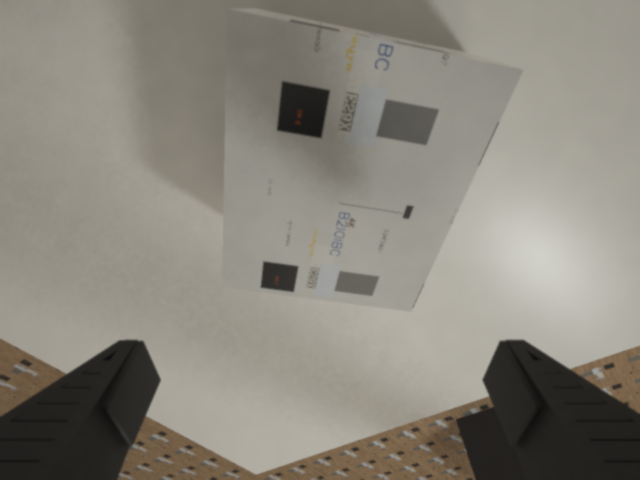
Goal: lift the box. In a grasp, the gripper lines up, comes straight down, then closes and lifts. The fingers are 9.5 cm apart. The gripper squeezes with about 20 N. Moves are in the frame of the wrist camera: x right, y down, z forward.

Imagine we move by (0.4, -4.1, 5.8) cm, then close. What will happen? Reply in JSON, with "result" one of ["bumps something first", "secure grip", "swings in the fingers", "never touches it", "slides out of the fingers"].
{"result": "secure grip"}
